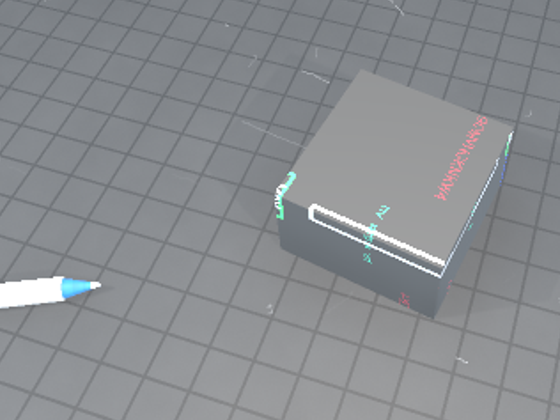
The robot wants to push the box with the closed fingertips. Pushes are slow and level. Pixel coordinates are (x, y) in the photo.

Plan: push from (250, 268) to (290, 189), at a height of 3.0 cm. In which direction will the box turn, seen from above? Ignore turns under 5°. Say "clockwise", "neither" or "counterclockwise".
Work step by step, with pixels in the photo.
In the photo, it goes mostly up.
The center of mass is at (395, 188). Projected to the push's height, it's at (396, 180).
The push's line passes left of the center of mass.
Pushing up, left of the center of mass, turns it clockwise.
Answer: clockwise
